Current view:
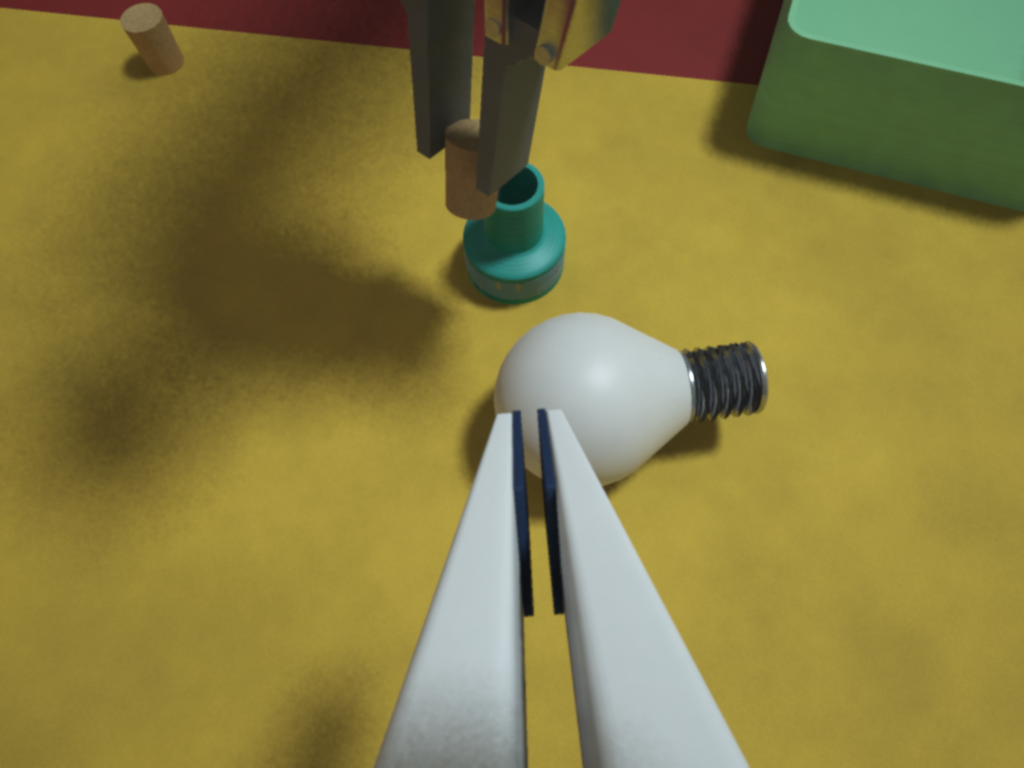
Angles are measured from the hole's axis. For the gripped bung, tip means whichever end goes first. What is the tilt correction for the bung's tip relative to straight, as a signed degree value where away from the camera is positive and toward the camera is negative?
+17°

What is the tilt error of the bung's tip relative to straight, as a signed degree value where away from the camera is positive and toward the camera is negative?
-17°

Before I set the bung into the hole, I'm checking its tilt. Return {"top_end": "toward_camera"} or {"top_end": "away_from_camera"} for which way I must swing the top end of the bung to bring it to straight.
{"top_end": "toward_camera"}

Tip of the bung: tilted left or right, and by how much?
Left by 8°

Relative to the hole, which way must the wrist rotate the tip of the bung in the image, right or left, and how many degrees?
Right, 8 degrees

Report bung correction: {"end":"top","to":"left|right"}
{"end":"top","to":"left"}

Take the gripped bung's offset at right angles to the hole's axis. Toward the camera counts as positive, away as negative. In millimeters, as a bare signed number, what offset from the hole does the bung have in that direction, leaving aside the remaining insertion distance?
15

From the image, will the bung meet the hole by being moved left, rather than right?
No

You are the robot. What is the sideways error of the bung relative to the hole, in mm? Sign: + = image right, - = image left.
-15 mm

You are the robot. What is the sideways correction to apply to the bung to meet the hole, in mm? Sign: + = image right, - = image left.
+15 mm
